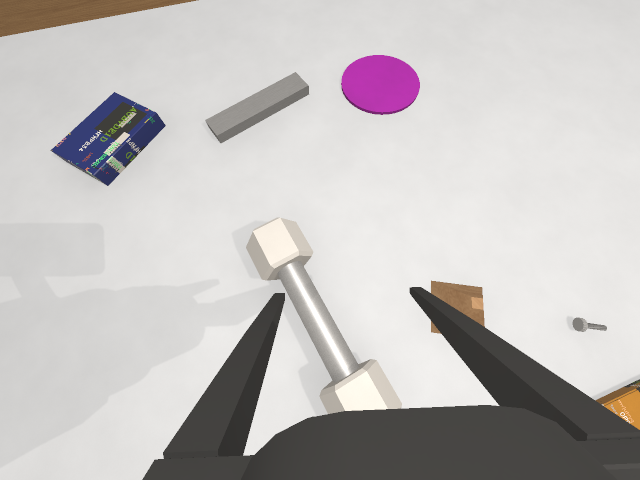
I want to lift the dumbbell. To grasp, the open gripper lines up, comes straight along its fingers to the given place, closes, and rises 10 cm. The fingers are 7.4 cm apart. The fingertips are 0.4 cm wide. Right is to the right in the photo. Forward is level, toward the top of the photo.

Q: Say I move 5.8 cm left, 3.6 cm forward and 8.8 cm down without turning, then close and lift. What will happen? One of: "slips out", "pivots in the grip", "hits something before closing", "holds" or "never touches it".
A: pivots in the grip

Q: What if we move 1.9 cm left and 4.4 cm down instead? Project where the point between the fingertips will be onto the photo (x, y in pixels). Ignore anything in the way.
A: (317, 303)

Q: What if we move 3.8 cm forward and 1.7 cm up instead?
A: (347, 221)

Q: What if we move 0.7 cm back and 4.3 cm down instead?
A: (343, 313)

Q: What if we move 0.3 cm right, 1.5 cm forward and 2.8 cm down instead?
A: (347, 278)

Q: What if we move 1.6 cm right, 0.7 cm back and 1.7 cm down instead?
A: (371, 308)

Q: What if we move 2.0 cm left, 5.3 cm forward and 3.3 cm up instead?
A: (311, 186)

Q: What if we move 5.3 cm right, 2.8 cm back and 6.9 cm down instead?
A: (409, 344)

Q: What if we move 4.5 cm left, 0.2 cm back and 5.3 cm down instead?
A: (283, 308)
